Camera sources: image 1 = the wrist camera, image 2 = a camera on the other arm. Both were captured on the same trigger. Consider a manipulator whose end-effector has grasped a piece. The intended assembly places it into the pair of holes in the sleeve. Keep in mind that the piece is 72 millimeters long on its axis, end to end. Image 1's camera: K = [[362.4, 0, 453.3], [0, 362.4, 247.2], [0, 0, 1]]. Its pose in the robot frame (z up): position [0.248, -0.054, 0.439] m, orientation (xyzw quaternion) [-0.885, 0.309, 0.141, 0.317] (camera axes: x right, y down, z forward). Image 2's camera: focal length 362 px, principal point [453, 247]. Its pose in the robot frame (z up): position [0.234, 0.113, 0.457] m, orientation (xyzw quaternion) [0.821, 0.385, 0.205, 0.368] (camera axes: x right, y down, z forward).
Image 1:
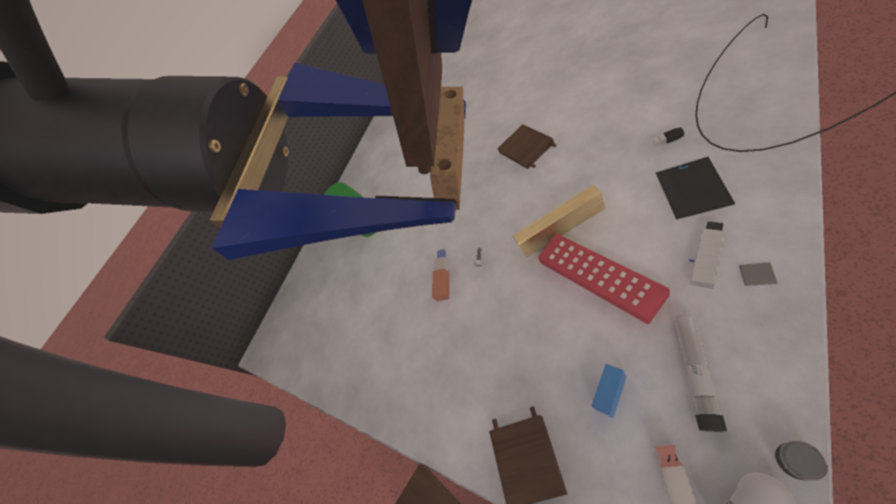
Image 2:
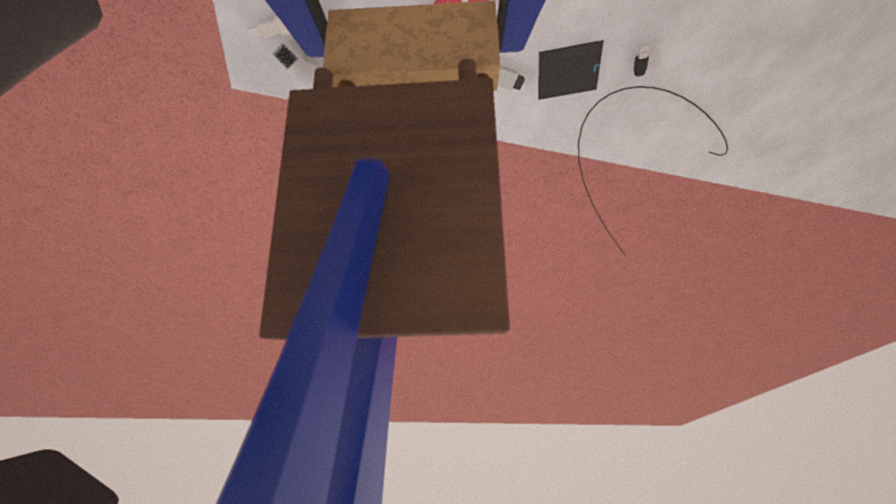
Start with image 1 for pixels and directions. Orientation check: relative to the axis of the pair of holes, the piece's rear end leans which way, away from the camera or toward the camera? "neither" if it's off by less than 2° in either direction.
neither
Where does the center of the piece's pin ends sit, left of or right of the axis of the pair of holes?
left
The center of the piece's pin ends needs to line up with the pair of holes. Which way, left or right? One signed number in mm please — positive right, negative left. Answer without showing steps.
8.0
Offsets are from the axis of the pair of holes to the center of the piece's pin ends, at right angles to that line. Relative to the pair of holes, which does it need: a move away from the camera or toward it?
away
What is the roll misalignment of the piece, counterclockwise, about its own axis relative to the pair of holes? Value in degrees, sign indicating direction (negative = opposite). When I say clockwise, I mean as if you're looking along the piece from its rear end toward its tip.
1
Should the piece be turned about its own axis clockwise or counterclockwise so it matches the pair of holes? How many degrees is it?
1° clockwise
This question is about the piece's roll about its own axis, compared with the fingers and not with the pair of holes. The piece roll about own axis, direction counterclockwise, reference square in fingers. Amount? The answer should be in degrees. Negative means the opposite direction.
-4
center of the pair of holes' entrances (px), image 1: [447, 127]
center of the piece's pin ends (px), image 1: [428, 132]
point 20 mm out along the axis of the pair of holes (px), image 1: [443, 85]
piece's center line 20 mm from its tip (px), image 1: [422, 91]
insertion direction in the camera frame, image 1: [0.06, 0.46, 0.88]
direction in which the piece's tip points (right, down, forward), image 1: [0.06, 0.46, 0.88]
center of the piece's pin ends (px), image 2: [394, 68]
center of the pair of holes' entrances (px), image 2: [413, 83]
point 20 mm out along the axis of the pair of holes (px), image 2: [412, 142]
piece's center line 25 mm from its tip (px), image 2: [392, 147]
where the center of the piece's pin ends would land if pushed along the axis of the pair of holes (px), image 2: [395, 65]
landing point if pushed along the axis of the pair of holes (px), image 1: [429, 134]
